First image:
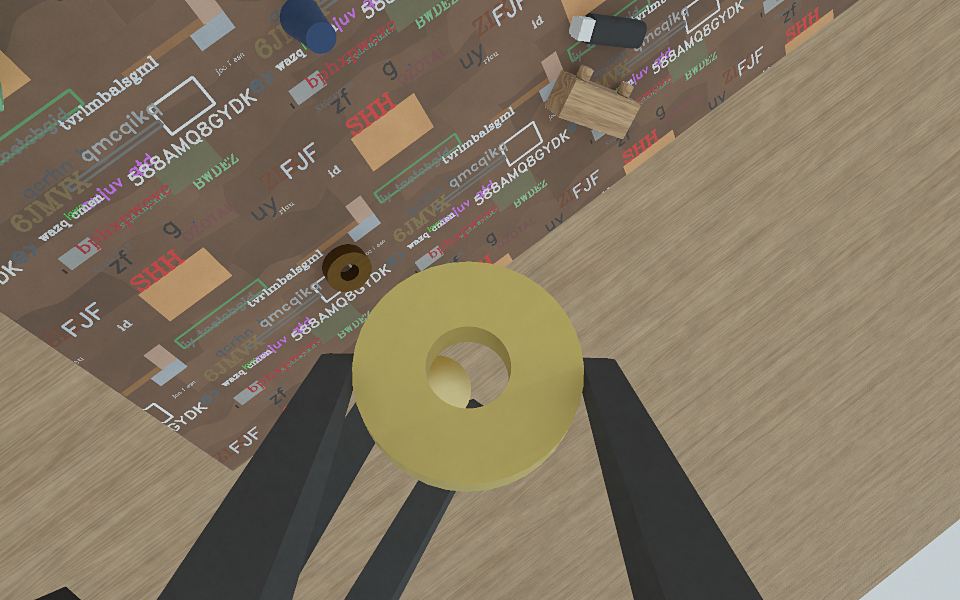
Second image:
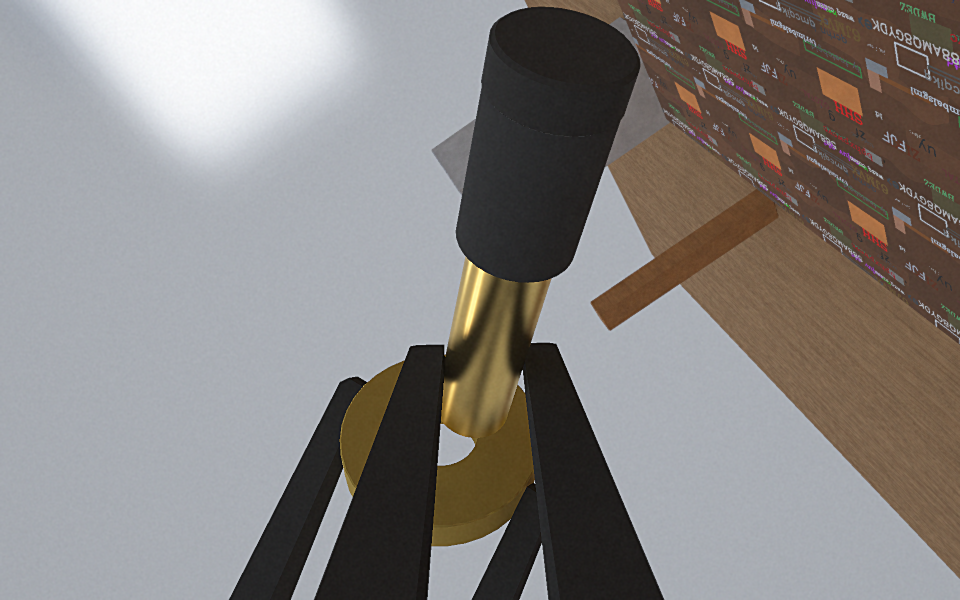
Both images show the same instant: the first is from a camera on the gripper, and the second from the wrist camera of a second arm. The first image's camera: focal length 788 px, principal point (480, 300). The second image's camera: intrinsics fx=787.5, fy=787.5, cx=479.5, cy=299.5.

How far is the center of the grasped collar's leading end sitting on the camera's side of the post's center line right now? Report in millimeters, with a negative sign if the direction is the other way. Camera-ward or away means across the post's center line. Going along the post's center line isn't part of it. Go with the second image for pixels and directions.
-1
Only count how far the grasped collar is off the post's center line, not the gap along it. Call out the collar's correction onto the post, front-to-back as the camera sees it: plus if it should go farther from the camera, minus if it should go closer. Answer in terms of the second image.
-1 mm
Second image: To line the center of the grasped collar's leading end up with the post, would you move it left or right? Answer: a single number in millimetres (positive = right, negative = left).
5
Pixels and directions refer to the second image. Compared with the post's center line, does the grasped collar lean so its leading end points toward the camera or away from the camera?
toward
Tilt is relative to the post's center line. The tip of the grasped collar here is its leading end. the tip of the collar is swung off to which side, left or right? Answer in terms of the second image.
left
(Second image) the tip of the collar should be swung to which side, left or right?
right
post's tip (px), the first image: (437, 388)
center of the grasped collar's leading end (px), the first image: (468, 380)
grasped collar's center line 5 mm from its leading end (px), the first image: (468, 372)
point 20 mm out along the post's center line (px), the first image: (444, 367)
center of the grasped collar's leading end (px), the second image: (440, 432)
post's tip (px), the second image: (472, 406)
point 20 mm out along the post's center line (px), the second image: (458, 461)
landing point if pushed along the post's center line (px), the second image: (448, 395)
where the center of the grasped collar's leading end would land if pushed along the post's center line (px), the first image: (461, 393)
